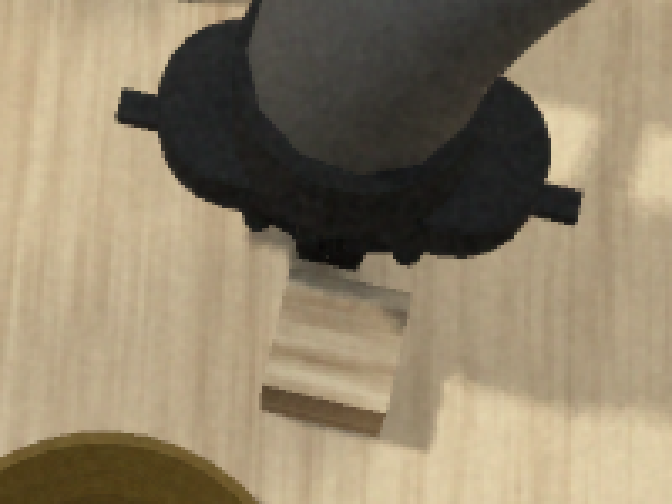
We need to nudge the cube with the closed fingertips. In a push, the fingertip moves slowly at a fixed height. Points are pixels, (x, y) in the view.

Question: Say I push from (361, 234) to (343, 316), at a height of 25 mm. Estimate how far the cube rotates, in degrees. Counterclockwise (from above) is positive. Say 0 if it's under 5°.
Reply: 0
